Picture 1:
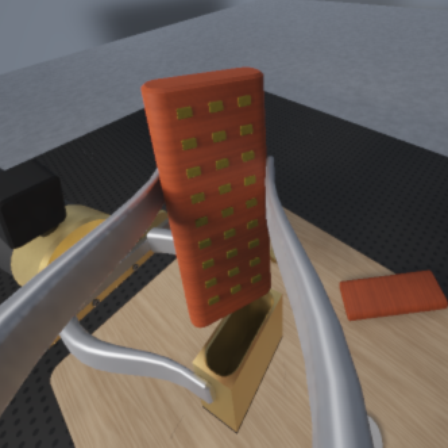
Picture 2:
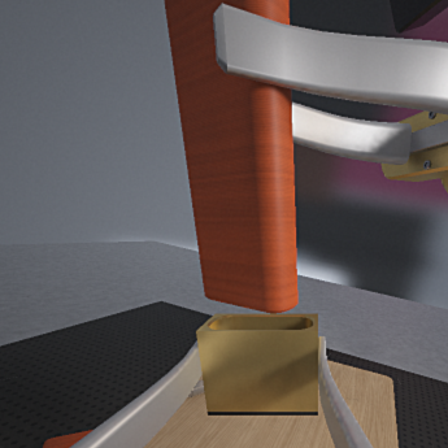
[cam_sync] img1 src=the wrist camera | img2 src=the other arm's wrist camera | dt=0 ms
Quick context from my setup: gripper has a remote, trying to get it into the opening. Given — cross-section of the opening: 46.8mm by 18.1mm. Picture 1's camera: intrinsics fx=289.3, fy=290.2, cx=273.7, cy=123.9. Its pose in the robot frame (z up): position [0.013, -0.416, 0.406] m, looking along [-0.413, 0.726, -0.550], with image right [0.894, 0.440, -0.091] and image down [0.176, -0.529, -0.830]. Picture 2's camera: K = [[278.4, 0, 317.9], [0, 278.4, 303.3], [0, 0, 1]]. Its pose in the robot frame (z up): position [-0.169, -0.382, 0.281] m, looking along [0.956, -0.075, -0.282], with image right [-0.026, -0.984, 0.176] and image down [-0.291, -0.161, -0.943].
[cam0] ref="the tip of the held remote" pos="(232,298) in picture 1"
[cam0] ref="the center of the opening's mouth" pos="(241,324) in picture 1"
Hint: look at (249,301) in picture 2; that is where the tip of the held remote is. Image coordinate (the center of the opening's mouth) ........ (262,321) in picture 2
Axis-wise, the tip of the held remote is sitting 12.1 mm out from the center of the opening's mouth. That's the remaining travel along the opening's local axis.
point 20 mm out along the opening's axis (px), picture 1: (239,300)
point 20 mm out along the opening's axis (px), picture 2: (259,279)
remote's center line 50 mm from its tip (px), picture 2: (238,171)
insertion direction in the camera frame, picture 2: [0.00, 0.96, 0.29]
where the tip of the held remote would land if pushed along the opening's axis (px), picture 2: (251,328)
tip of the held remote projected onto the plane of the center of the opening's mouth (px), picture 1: (233,312)
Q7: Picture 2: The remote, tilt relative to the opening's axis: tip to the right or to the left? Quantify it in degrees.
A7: right, 1°
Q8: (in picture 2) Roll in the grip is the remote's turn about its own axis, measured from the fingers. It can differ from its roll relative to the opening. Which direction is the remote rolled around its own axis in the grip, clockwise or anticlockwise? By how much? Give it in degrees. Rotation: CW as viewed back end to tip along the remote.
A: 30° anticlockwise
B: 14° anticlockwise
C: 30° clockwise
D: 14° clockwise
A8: A
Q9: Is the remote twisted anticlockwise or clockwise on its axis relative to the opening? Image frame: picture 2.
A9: clockwise
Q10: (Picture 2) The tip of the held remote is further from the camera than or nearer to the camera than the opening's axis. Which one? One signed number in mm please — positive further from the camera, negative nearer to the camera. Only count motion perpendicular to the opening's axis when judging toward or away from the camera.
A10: -6.8
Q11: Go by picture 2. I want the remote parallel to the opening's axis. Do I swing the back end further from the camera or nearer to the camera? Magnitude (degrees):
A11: further, 1°
